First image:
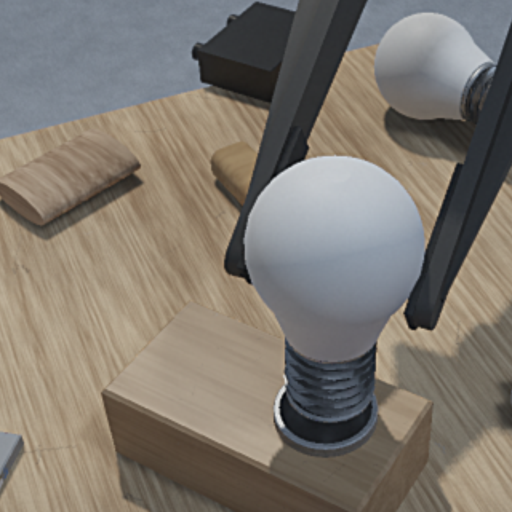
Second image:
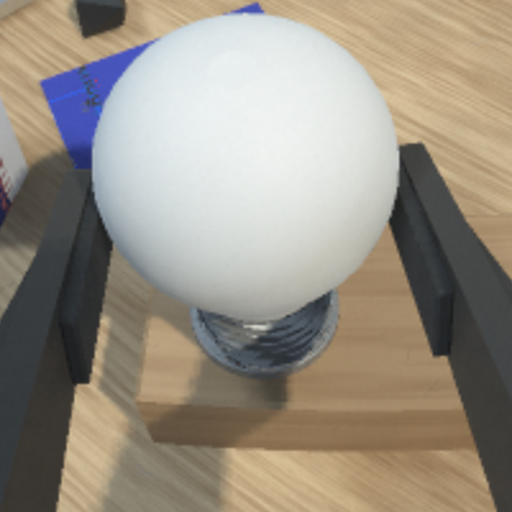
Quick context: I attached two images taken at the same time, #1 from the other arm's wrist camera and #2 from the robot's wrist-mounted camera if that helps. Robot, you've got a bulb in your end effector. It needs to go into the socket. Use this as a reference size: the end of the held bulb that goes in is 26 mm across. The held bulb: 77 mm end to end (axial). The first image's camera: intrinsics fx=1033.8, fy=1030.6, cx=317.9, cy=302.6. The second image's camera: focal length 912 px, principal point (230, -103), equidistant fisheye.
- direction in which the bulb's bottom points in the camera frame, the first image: [-0.02, 0.72, 0.69]
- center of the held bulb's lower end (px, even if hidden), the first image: (329, 390)
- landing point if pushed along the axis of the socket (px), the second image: (267, 320)
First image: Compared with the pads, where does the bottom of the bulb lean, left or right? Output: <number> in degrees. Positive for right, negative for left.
-2
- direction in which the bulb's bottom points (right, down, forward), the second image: [0.09, 0.77, 0.64]
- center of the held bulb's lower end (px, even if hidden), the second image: (266, 313)
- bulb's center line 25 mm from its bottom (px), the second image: (258, 256)
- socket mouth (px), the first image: (325, 406)
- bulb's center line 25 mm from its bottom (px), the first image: (331, 329)
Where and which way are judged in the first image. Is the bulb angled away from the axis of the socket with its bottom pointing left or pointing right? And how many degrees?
2 degrees left
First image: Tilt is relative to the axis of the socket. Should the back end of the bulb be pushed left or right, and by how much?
Left, 2°
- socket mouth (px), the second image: (264, 304)
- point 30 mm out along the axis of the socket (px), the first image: (324, 334)
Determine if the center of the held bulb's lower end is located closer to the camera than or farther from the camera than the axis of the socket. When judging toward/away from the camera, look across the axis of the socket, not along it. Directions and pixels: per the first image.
farther
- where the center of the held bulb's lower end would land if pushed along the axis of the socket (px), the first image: (329, 397)
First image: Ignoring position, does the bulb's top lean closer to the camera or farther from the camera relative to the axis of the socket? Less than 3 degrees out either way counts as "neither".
neither
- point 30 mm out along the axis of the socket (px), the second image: (258, 230)
